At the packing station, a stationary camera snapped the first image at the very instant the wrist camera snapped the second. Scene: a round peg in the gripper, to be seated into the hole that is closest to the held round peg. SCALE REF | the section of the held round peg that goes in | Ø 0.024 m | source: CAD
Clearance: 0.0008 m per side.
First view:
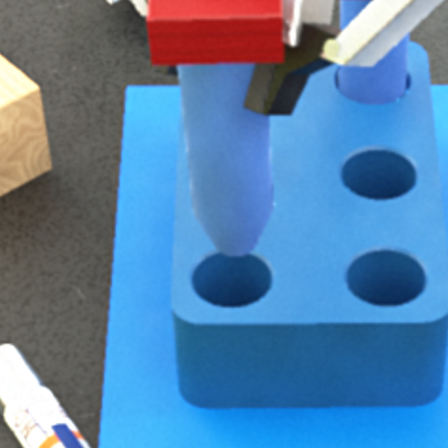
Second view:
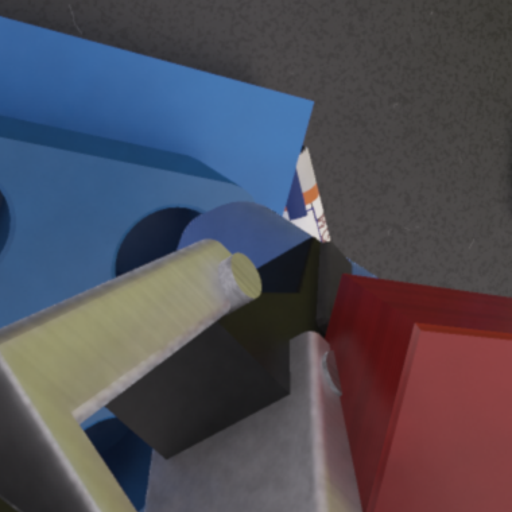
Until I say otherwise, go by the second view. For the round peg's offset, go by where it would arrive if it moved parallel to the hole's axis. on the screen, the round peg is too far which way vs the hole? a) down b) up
b
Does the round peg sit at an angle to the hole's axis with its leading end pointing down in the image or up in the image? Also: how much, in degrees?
0.9° up
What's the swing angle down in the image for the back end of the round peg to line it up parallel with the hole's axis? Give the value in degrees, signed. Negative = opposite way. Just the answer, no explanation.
-0.9
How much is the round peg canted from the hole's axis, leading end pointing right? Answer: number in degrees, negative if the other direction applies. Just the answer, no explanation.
-1.4
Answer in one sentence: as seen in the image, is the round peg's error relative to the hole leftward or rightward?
Its error is rightward.
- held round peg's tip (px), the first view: (235, 241)
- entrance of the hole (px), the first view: (232, 276)
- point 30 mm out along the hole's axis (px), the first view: (229, 205)
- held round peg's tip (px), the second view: (211, 242)
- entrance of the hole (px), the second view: (172, 262)
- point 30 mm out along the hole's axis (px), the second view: (209, 307)
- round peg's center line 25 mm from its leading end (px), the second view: (256, 283)
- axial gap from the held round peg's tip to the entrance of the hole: 26 mm
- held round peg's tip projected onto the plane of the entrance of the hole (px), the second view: (178, 212)
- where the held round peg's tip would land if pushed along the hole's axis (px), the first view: (238, 303)
